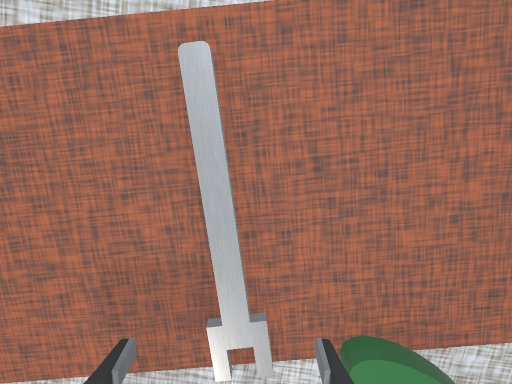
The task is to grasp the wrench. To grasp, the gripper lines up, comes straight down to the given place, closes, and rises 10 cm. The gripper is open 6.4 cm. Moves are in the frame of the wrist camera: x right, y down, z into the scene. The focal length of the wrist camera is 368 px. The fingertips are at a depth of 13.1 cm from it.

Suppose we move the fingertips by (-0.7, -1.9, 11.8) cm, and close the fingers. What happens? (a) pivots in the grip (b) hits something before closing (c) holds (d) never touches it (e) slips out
c
